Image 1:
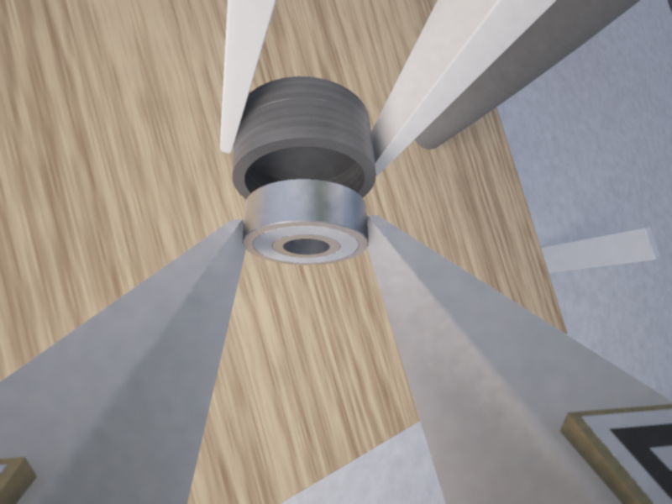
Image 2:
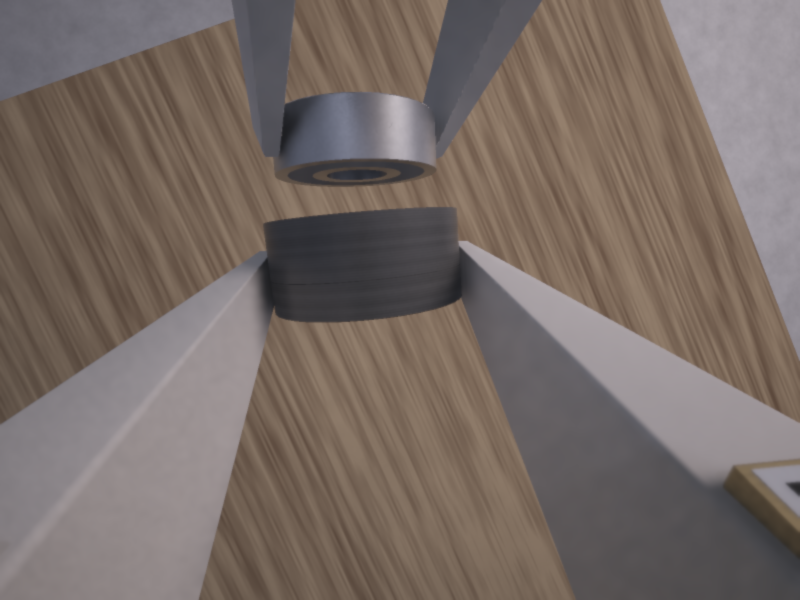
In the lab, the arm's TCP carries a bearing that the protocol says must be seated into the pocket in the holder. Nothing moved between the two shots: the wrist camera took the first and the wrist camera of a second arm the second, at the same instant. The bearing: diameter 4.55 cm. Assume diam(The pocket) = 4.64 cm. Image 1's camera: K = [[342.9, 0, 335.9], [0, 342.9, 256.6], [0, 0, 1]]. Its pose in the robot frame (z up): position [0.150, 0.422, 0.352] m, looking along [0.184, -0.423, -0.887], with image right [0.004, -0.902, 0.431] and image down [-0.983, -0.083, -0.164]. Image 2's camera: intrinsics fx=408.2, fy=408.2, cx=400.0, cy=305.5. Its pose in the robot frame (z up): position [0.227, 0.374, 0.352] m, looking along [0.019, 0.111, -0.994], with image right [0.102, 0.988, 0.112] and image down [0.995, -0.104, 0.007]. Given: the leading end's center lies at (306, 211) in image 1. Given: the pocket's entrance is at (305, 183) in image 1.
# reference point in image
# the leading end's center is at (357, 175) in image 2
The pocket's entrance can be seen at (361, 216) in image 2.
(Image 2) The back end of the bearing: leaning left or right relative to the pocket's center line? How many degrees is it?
Right, 2°

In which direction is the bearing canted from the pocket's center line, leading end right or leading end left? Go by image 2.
Left

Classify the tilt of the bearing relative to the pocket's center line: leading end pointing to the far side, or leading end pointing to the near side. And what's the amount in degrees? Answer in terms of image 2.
Near side, 1°

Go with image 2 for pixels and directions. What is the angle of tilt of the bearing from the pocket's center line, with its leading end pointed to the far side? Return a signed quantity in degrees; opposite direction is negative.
-1
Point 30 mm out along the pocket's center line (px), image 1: (308, 256)
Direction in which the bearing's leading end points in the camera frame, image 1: [-0.02, -0.95, 0.32]
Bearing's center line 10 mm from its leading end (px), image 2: (354, 138)
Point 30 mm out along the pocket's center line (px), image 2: (350, 107)
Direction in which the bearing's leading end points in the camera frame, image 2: [0.05, 0.99, 0.15]
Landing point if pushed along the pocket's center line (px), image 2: (361, 217)
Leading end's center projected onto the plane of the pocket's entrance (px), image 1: (305, 183)
